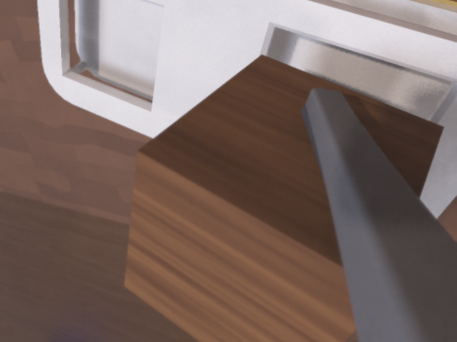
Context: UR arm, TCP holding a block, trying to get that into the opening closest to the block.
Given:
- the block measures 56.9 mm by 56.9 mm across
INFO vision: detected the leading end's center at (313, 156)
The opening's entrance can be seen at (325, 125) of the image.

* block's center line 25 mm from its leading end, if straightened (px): (296, 200)
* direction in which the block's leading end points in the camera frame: [0.59, -0.48, 0.65]
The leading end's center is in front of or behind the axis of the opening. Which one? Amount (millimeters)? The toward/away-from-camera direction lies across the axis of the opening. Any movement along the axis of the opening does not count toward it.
0.0 mm
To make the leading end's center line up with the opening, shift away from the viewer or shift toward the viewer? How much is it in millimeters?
0.0 mm
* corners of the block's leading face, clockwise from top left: (262, 54), (444, 126), (360, 248), (226, 176)
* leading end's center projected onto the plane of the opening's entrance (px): (325, 125)
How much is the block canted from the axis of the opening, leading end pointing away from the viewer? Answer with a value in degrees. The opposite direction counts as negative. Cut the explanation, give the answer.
+1
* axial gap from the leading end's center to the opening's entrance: 21.5 mm
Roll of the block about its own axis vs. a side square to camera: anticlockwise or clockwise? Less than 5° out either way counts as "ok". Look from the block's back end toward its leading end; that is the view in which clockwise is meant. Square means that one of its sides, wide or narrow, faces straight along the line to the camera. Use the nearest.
anticlockwise
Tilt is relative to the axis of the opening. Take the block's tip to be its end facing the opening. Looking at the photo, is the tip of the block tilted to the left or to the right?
To the right.
